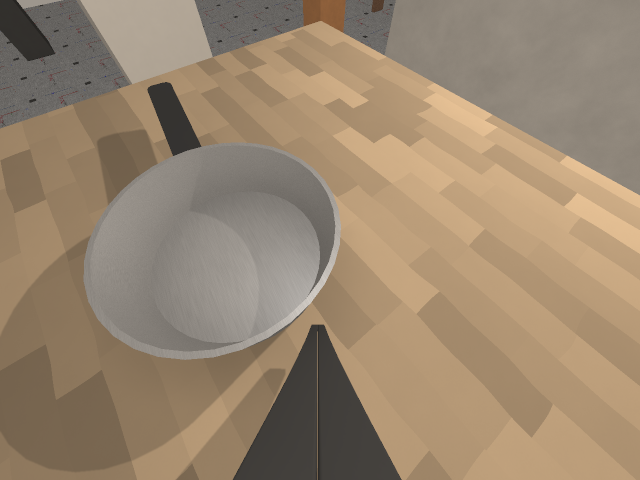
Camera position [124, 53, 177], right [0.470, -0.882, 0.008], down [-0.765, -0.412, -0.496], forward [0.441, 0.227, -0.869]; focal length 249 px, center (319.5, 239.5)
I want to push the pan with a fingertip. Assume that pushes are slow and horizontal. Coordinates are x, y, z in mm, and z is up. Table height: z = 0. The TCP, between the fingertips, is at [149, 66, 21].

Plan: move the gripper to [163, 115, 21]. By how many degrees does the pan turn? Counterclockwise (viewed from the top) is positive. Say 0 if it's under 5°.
0

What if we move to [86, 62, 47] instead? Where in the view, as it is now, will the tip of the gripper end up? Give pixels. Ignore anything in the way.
[251, 466]

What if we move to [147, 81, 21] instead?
[293, 319]

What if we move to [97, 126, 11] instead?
[188, 362]
